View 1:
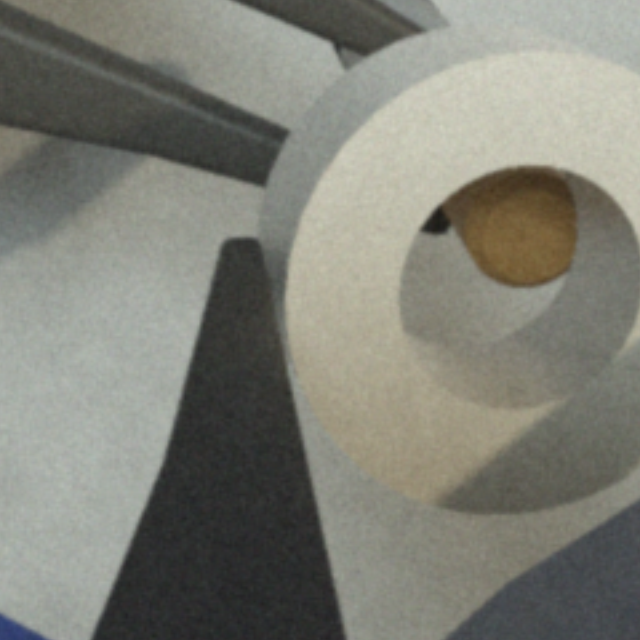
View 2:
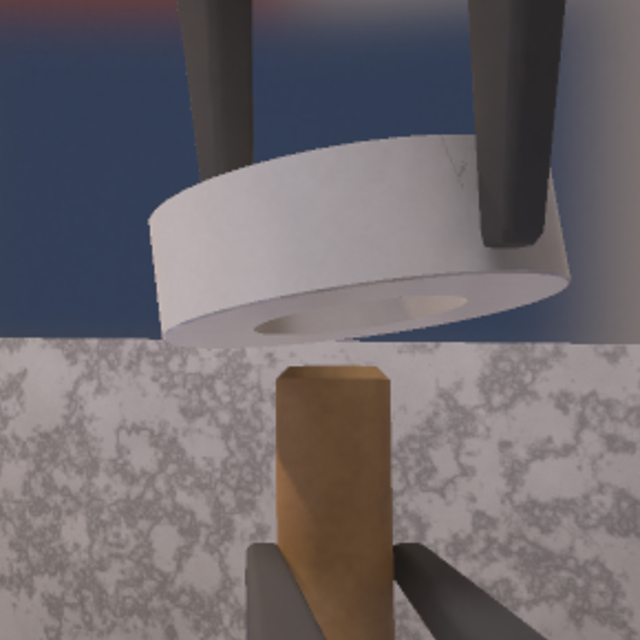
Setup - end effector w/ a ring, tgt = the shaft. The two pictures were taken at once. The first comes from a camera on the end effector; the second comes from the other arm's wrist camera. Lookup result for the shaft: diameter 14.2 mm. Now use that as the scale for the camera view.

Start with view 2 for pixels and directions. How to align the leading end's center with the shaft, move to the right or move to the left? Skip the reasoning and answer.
left
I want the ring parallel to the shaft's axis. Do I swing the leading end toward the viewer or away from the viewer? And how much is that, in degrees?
3° away
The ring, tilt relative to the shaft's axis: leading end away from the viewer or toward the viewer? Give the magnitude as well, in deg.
3° toward
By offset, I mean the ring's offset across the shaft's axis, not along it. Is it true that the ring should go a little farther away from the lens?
Yes
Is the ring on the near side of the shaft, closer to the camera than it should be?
Yes
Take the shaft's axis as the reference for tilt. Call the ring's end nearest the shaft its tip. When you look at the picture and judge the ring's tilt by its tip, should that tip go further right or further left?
The tip should go further left.
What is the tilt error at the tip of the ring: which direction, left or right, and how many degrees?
Right, 7°
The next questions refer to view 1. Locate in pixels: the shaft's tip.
(531, 236)
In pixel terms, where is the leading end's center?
(468, 237)
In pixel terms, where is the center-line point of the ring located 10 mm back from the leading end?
(505, 272)
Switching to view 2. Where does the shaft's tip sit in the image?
(332, 366)
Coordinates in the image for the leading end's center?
(357, 316)
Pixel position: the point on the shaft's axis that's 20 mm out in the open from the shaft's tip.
(330, 210)
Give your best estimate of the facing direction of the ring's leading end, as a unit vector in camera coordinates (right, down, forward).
[0.11, 0.98, -0.16]
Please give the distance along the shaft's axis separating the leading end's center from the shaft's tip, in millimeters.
5.7
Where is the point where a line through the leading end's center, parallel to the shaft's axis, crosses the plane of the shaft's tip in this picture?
(358, 364)
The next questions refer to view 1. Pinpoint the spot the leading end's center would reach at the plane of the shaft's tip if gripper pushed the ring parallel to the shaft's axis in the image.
(455, 216)
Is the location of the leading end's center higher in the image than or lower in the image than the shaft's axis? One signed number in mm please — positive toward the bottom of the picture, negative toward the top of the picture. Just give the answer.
-2.4
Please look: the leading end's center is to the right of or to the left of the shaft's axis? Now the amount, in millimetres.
8.6 mm left
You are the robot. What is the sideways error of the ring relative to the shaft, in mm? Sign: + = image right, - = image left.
-8.6 mm
